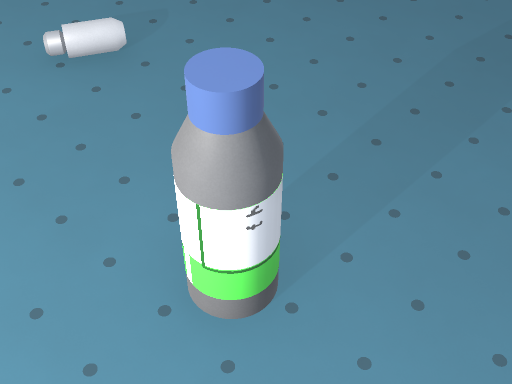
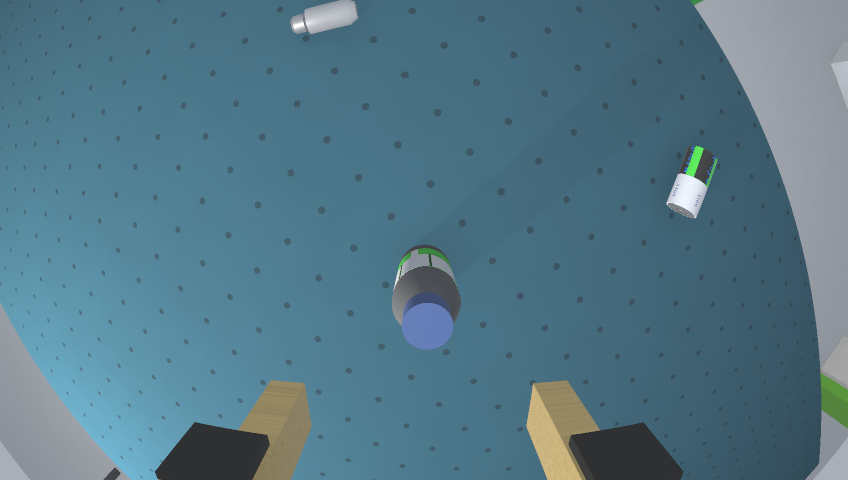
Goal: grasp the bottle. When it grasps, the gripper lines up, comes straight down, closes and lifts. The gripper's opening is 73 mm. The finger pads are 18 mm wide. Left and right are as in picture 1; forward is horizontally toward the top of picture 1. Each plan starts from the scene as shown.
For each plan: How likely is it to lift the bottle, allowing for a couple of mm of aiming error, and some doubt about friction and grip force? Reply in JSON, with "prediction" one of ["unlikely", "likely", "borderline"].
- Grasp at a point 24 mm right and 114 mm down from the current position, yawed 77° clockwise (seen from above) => {"prediction": "unlikely"}
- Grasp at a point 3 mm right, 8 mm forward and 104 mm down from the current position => {"prediction": "borderline"}
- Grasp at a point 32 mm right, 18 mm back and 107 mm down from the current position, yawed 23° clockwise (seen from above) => {"prediction": "unlikely"}
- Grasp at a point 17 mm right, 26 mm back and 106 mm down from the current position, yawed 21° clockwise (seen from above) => {"prediction": "unlikely"}
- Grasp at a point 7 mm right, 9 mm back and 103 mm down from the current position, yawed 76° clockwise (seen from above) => {"prediction": "likely"}
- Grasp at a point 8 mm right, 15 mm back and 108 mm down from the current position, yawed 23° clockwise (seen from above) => {"prediction": "likely"}
